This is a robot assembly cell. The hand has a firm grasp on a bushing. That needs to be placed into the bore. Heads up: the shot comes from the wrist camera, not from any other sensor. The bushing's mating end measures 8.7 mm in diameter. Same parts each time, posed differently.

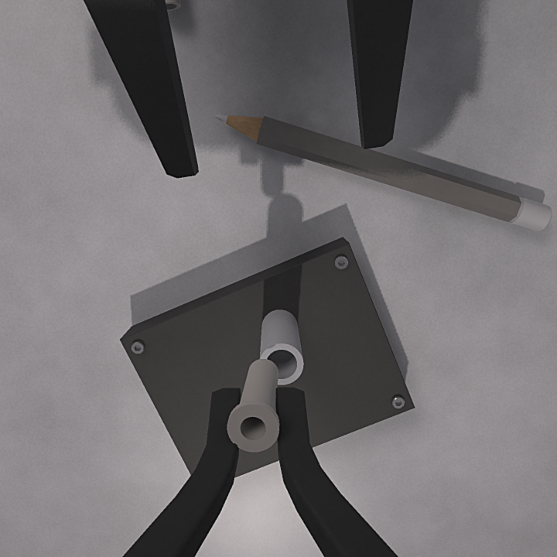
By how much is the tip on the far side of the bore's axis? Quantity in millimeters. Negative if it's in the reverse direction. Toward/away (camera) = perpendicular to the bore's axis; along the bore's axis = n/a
-1.5

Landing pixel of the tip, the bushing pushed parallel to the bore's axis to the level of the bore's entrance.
x=264, y=359

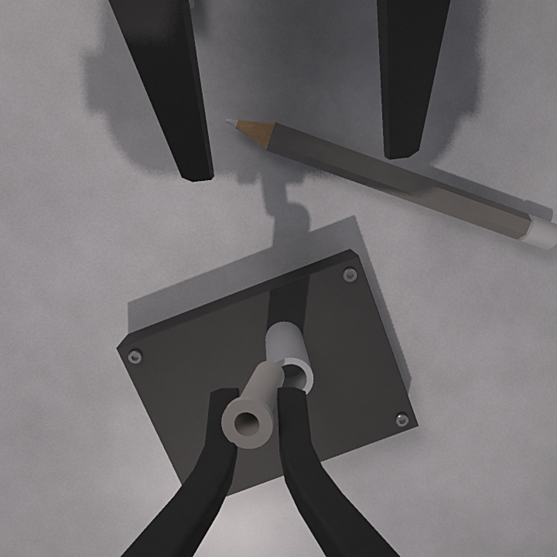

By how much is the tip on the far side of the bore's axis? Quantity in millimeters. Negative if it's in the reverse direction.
-3.5

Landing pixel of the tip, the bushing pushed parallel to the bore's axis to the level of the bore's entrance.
x=269, y=370

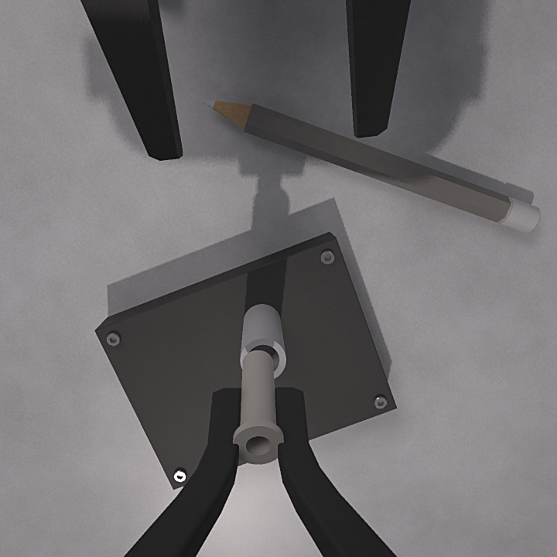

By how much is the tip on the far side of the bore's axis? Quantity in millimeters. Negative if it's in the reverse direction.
-1.4

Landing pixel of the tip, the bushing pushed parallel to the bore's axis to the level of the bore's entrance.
x=257, y=355

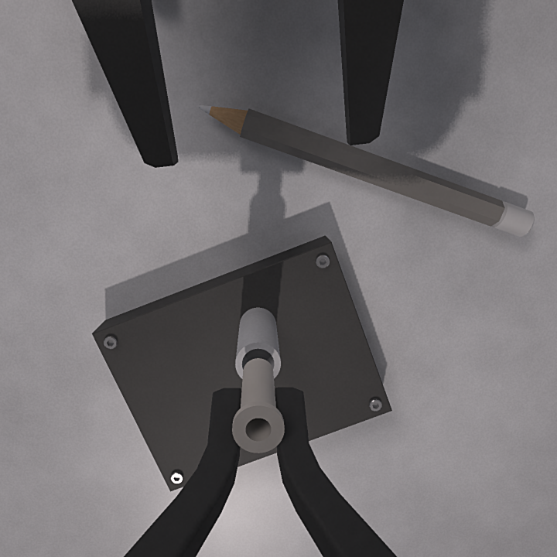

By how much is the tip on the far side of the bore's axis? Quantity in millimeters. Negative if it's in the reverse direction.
0.0

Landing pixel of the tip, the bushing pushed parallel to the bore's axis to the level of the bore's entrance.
x=258, y=363

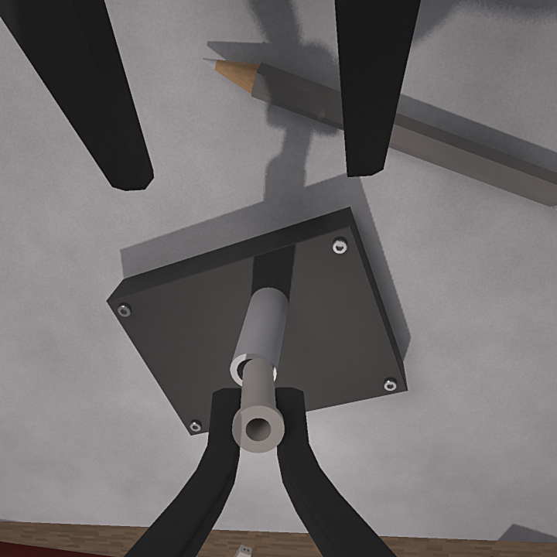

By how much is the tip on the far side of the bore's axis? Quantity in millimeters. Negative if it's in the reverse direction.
-1.6

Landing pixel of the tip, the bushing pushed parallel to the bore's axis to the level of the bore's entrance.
x=258, y=369

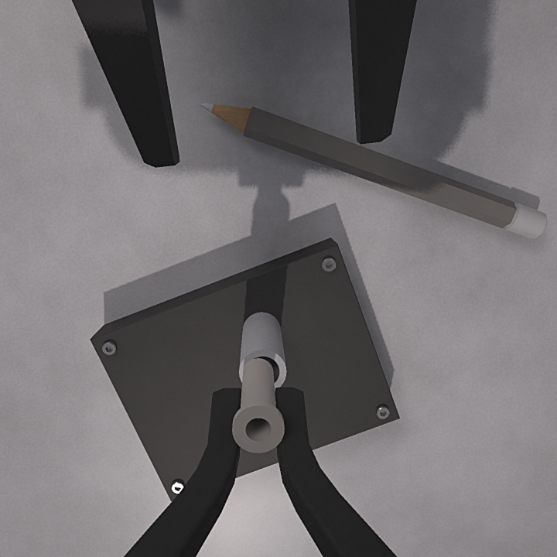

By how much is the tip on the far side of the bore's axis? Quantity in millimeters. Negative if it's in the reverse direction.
0.0

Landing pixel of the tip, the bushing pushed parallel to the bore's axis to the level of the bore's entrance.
x=258, y=372

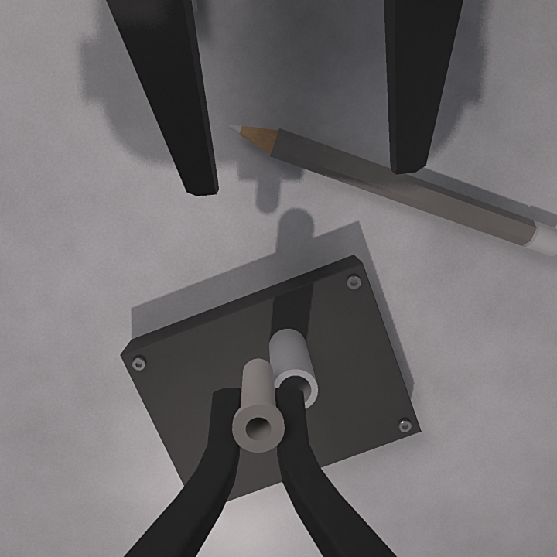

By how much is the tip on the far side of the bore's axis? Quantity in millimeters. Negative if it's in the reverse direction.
-7.8

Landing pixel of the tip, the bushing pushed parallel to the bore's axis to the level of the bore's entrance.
x=258, y=369

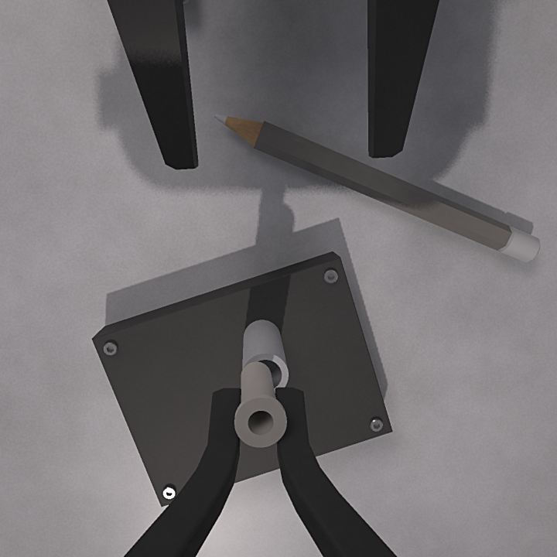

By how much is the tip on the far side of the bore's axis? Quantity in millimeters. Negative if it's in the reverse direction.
-1.0

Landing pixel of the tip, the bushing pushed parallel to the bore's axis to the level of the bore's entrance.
x=255, y=372
